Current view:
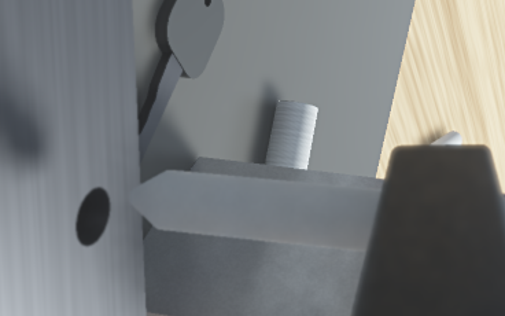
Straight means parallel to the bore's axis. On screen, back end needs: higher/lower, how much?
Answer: Lower, 2°
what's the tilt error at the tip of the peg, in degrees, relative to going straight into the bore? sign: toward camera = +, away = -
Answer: +2°
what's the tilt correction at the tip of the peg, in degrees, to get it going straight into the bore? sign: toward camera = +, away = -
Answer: -2°
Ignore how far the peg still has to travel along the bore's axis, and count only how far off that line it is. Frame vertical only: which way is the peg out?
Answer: Toward the top
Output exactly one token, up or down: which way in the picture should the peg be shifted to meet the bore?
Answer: down
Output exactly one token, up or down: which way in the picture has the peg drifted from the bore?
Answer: up
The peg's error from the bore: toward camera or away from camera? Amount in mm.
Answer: Toward camera, 7.7 mm.
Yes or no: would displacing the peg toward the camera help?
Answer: No
